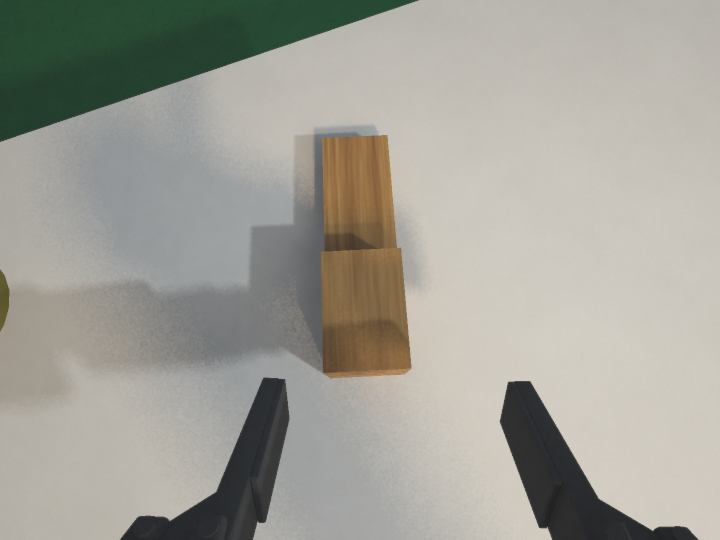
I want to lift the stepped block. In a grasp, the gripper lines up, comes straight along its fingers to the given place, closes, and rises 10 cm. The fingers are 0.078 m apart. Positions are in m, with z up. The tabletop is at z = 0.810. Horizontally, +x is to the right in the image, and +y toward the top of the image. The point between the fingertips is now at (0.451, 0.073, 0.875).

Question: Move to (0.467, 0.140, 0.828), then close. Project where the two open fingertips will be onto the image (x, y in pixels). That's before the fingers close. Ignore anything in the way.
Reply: (343, 267) and (491, 268)

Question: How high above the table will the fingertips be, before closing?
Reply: 0.018 m

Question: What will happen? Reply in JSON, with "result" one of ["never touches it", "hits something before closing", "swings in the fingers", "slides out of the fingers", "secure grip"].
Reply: {"result": "hits something before closing"}
